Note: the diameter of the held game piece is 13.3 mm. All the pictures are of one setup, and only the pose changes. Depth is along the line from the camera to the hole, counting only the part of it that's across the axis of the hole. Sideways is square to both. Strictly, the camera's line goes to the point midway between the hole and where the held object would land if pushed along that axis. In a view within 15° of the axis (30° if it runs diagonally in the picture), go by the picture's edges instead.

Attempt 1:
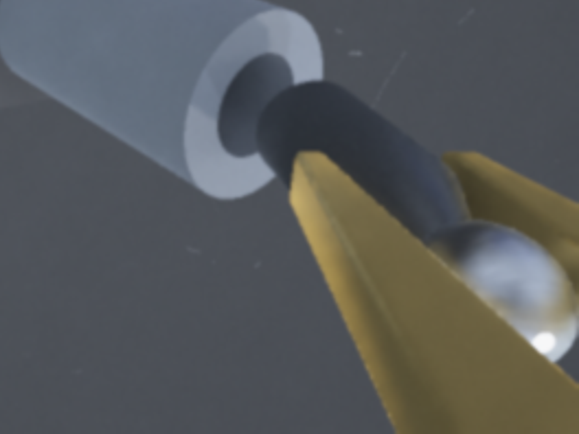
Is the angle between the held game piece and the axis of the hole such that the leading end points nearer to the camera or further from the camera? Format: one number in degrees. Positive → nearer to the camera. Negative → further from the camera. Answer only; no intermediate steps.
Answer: -24
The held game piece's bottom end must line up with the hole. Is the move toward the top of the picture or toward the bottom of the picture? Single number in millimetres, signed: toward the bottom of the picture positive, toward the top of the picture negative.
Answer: 0
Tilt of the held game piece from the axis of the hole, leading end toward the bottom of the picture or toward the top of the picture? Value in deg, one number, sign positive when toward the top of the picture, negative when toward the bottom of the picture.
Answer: 12

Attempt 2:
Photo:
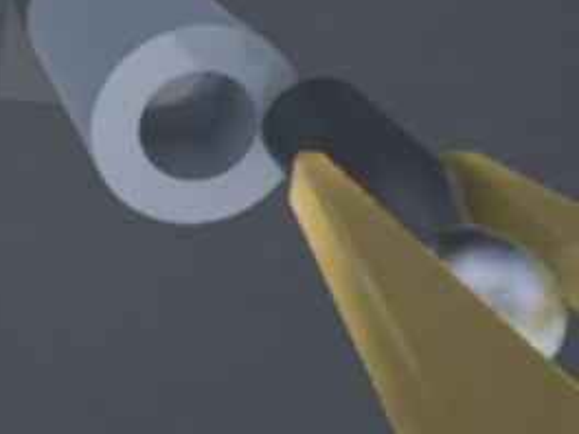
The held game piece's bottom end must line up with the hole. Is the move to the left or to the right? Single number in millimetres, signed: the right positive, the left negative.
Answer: -10
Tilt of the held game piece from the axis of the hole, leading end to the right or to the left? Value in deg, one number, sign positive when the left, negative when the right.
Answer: -4

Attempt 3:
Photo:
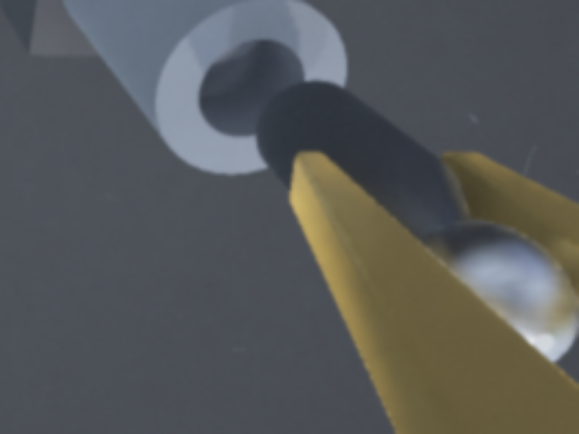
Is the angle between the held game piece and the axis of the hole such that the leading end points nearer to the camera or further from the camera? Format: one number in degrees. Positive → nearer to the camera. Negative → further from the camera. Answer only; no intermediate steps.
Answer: -8
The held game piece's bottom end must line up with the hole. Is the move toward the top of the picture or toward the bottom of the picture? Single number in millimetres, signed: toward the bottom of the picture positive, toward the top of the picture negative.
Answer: 1
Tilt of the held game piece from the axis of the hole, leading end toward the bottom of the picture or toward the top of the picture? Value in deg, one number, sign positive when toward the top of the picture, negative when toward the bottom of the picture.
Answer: -1

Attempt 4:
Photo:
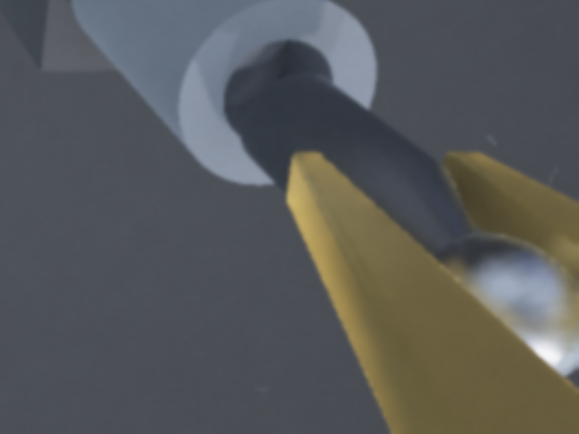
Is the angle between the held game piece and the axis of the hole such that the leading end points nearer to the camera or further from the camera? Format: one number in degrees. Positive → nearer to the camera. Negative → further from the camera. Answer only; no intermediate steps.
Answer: 4
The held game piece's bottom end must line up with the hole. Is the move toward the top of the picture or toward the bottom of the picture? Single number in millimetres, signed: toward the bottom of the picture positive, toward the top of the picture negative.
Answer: -2
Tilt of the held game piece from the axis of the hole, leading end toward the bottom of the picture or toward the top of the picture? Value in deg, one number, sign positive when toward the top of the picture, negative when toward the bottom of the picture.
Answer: 0

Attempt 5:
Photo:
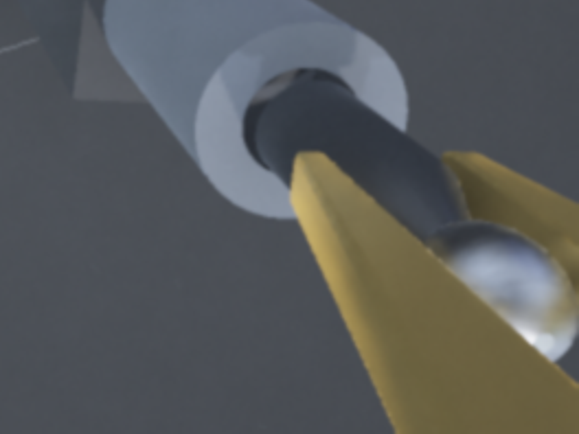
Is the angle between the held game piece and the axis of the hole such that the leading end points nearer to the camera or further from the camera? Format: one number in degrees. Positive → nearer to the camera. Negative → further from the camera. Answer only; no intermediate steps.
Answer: 0
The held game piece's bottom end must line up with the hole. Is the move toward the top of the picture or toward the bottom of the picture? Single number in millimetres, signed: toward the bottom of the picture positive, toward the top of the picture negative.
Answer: 0
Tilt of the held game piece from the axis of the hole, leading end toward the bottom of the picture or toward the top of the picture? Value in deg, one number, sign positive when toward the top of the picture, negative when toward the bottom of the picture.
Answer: 0
